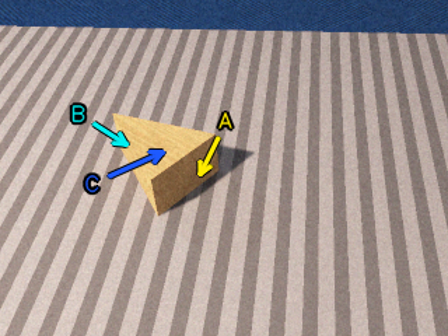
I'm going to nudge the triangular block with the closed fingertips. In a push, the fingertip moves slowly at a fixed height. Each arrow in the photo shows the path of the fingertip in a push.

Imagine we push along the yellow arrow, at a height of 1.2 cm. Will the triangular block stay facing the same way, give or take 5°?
No.
